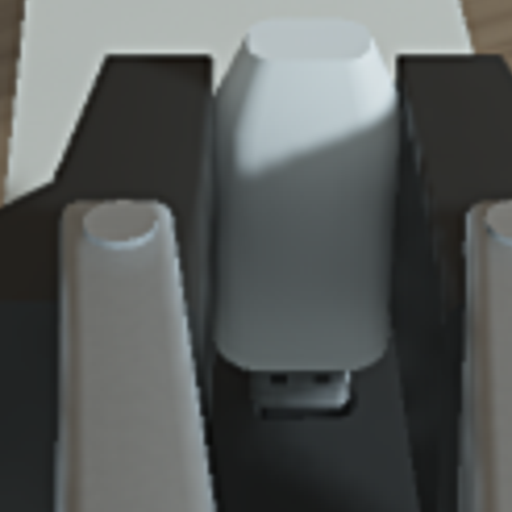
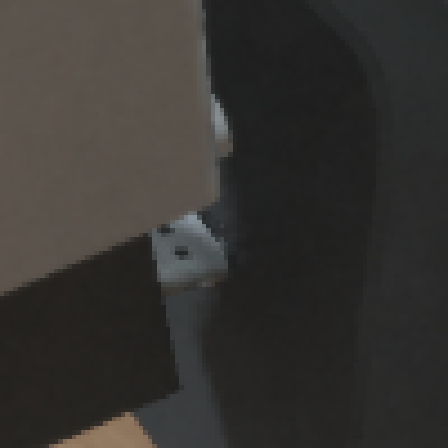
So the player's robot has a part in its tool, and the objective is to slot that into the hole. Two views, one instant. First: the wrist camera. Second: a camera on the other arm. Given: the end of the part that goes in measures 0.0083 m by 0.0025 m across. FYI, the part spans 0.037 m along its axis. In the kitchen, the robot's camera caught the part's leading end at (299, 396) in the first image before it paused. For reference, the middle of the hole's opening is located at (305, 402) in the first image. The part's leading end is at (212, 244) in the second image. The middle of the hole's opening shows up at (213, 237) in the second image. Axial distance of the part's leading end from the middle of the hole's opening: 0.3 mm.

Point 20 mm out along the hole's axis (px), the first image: (309, 239)
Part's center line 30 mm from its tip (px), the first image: (307, 112)
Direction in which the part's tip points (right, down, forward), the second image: [0.95, -0.27, 0.13]
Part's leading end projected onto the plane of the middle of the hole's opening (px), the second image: (215, 243)
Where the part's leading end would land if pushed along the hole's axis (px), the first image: (299, 398)
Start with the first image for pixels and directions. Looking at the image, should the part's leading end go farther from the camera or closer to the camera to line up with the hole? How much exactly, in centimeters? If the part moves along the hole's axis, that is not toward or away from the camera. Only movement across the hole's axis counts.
Closer, 0.03 cm
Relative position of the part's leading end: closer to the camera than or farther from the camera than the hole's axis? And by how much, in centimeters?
Farther, 0.03 cm
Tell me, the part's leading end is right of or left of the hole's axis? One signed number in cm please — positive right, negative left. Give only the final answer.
-0.05
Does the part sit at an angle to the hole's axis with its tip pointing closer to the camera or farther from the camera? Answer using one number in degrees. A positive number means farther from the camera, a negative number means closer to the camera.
-6
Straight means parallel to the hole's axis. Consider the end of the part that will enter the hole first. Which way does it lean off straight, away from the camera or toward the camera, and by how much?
Toward the camera, 6°
